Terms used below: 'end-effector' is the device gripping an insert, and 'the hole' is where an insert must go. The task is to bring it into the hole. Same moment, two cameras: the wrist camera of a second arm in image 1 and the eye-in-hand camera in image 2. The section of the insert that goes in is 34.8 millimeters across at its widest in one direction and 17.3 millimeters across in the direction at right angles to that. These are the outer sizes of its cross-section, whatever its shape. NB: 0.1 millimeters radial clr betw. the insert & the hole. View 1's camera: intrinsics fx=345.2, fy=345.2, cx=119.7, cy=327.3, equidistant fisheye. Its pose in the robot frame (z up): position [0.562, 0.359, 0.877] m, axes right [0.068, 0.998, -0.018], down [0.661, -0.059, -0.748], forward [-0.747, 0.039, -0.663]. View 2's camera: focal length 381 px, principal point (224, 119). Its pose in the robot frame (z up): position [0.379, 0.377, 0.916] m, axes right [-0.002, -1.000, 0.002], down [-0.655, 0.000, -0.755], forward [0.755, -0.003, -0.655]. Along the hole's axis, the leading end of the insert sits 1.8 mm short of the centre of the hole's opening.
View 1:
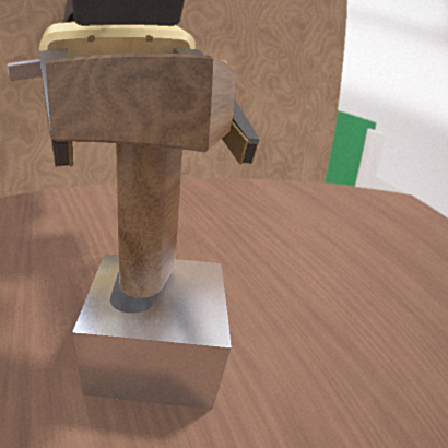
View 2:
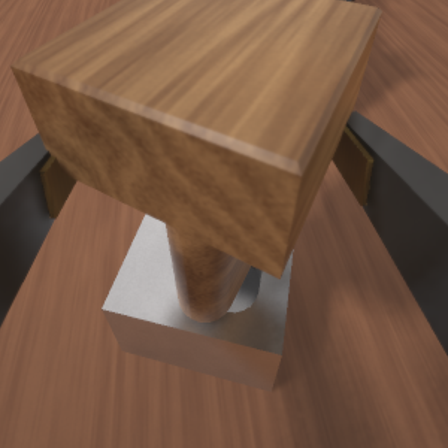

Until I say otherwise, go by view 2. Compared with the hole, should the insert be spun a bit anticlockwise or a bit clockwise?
anticlockwise
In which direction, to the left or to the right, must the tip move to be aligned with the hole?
right
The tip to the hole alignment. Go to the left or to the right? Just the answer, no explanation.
right
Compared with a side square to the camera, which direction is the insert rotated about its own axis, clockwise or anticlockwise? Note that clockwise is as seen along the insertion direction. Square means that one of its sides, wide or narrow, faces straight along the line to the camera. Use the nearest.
clockwise
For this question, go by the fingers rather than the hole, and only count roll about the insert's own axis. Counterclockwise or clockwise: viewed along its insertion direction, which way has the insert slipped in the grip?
It has slipped clockwise in the grip.
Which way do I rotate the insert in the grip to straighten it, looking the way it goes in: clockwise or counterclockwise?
counterclockwise
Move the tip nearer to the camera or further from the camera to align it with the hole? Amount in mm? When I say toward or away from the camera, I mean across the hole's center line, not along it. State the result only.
further, 5.1 mm
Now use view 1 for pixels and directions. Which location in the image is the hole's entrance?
(135, 286)
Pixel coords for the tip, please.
(148, 276)
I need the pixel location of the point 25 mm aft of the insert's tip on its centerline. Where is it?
(149, 222)
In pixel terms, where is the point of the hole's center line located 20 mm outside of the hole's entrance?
(135, 243)
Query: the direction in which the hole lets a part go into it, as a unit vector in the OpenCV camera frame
[0.02, 0.75, 0.66]
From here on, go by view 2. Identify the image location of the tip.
(219, 270)
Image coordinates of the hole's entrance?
(237, 259)
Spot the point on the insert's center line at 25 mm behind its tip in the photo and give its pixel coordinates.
(218, 227)
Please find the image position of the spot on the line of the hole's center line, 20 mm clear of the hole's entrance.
(239, 226)
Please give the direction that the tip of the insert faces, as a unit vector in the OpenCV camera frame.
[0.00, 0.75, 0.66]
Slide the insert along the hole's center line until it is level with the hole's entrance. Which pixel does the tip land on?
(219, 273)
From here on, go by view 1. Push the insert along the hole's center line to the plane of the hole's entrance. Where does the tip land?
(148, 279)
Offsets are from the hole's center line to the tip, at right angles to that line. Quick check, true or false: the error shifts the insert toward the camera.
False
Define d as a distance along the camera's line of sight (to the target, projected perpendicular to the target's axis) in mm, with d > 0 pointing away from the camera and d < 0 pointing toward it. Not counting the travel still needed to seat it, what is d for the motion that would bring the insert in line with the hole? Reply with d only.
-5.6
